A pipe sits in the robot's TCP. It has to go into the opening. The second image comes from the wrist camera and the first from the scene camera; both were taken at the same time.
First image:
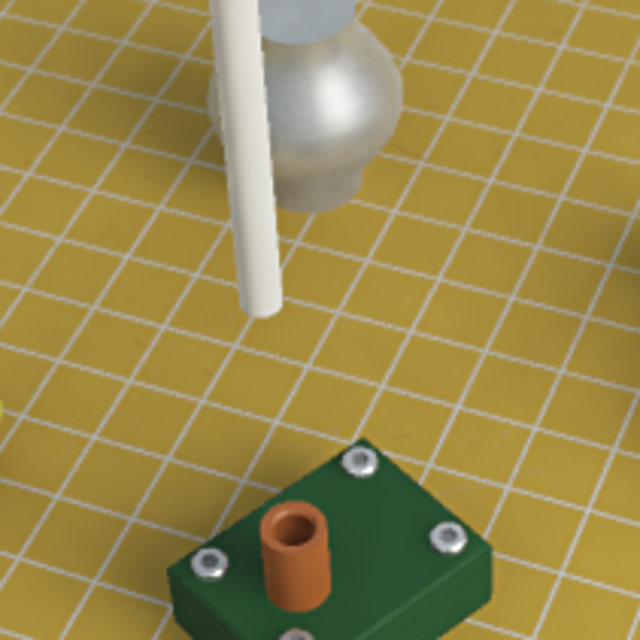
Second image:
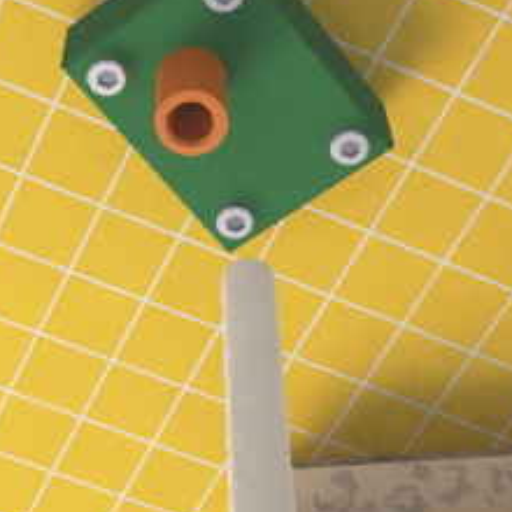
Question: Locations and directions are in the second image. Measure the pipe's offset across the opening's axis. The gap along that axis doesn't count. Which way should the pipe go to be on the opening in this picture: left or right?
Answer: left
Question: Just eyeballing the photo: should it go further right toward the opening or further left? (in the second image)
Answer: It should go further left.
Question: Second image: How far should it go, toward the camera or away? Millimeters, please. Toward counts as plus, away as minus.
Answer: -1.9 mm
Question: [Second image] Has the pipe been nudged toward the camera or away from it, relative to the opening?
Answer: Toward it
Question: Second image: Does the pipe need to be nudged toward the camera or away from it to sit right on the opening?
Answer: Away from it
